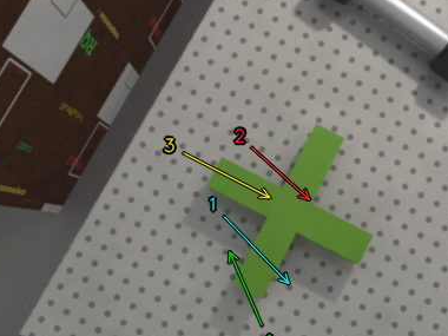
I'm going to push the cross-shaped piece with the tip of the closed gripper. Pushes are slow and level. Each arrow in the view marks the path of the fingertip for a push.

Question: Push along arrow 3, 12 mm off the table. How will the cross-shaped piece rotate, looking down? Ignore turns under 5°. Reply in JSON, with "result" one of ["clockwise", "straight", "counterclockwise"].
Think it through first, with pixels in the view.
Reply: The push goes from [183, 153] to [269, 197].
In the view, it goes mostly right.
The center of mass is at [288, 211].
The push's line passes through the center of mass.
Pushing right, through the center of mass, slides it with almost no turn.
Answer: {"result": "straight"}
